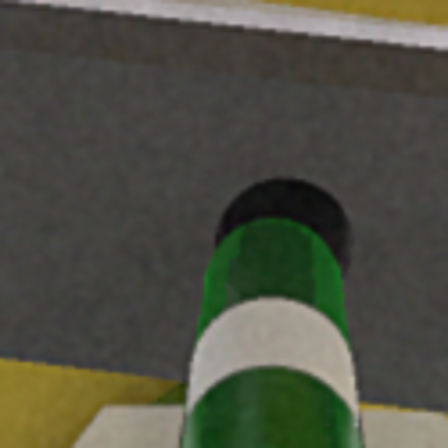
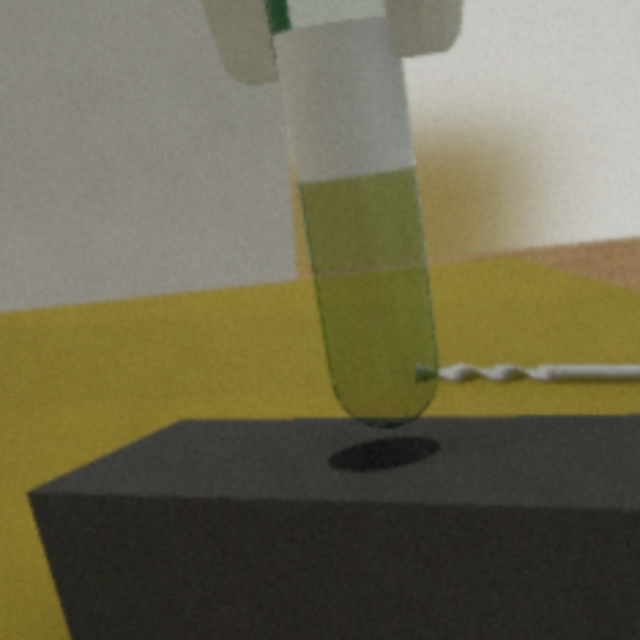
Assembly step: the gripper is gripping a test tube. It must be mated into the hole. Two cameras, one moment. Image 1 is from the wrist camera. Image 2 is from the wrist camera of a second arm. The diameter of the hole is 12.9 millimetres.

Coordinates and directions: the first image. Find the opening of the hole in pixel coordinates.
(284, 244)
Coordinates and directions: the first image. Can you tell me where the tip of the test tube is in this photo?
(272, 266)
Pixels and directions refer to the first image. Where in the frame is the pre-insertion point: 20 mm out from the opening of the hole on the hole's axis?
(285, 318)
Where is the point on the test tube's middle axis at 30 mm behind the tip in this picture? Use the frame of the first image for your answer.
(271, 395)
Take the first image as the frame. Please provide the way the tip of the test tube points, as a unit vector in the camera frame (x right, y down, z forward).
[0.08, -0.28, 0.96]
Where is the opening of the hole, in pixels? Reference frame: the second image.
(383, 453)
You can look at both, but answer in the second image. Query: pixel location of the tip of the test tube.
(392, 425)
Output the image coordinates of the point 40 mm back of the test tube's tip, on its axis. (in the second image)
(333, 16)
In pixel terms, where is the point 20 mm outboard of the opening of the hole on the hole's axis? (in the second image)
(355, 268)
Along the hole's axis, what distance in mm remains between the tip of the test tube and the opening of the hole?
2.8 mm
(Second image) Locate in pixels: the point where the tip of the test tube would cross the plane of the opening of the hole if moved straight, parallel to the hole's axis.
(396, 449)
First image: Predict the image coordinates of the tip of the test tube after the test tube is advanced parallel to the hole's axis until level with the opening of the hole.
(272, 257)
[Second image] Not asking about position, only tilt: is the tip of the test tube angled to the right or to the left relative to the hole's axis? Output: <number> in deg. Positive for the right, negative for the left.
0
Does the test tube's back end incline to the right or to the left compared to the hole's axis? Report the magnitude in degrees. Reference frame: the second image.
0 degrees
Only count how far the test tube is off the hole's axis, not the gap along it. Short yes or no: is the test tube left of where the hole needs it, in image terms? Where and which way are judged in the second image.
No
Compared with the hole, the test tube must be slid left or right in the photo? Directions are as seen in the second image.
Left
